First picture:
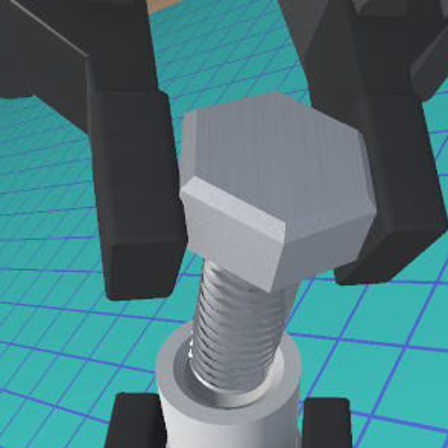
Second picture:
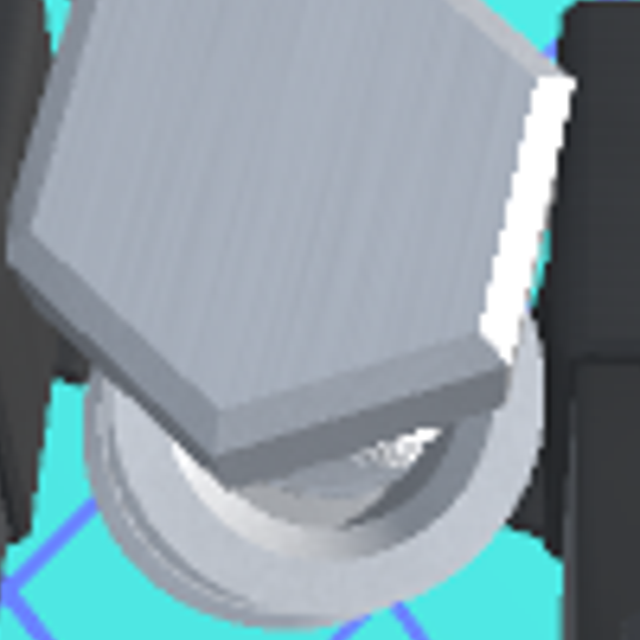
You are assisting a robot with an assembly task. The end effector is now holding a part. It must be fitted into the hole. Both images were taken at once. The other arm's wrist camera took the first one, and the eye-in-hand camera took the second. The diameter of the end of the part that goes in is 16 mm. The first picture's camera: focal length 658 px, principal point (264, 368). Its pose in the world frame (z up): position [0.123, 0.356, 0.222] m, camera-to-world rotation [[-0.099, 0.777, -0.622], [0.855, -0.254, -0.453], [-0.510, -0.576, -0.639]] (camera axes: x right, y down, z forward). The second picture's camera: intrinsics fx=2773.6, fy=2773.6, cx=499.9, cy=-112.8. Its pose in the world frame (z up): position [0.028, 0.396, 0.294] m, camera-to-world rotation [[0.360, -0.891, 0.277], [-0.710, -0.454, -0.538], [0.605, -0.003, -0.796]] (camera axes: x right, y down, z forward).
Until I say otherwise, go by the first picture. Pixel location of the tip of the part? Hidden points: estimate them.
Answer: (229, 361)
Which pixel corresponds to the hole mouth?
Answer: (228, 364)
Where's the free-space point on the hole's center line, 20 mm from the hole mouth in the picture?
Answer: (223, 289)
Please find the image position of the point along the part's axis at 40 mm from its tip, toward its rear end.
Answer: (267, 207)
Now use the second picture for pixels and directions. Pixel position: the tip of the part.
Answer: (330, 380)
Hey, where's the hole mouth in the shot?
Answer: (331, 390)
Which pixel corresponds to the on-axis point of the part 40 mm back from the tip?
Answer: (297, 210)
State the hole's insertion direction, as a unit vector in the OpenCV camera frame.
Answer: [-0.15, 0.24, 0.96]
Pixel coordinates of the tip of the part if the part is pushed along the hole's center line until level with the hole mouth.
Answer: (328, 381)
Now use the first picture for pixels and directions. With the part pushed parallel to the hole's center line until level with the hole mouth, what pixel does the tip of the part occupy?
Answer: (230, 366)
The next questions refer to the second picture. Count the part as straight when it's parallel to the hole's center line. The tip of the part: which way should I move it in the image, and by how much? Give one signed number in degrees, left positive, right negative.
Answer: 8°
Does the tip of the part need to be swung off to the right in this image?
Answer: No.
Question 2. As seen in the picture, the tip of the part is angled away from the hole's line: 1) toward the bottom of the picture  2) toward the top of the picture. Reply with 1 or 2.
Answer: 1
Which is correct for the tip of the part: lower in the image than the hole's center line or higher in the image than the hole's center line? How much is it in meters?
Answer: Higher, 0.001 m
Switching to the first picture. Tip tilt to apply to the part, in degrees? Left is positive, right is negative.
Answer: -9°
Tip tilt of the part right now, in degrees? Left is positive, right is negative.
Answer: +9°
